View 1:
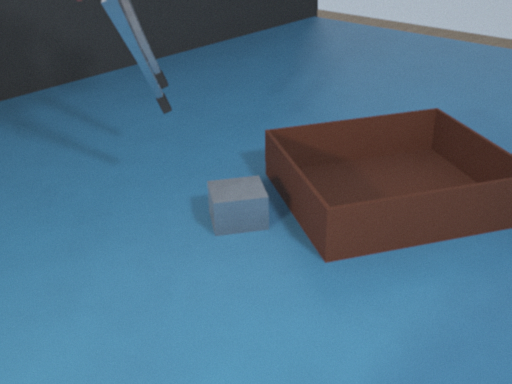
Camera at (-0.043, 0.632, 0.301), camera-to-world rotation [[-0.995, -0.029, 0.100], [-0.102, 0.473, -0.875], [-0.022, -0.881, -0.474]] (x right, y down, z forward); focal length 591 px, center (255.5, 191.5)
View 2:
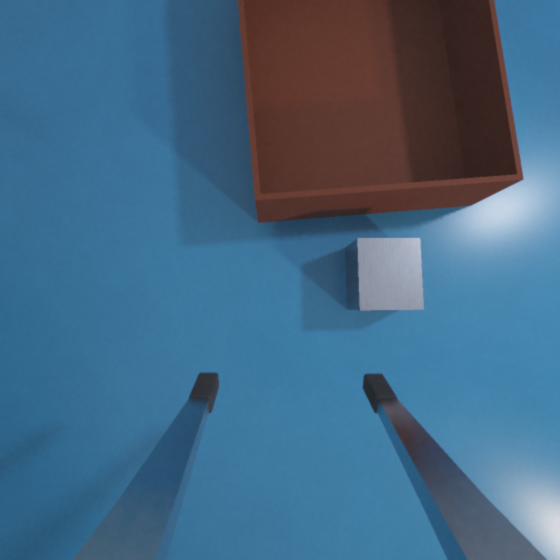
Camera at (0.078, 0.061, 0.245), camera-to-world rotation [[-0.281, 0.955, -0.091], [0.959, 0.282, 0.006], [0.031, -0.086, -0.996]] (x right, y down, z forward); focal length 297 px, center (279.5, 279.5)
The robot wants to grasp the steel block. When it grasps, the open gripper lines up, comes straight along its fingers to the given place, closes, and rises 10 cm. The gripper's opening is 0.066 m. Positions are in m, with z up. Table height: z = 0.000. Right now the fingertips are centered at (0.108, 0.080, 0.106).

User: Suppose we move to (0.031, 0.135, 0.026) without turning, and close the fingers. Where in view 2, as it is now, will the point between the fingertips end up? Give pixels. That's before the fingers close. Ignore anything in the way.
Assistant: (382, 273)

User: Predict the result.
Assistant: It's held firmly, and lifts cleanly.

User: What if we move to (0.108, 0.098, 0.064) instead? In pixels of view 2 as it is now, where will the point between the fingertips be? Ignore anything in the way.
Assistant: (315, 371)

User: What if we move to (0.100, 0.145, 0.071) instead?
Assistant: (398, 383)

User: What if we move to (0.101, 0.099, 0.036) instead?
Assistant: (312, 352)
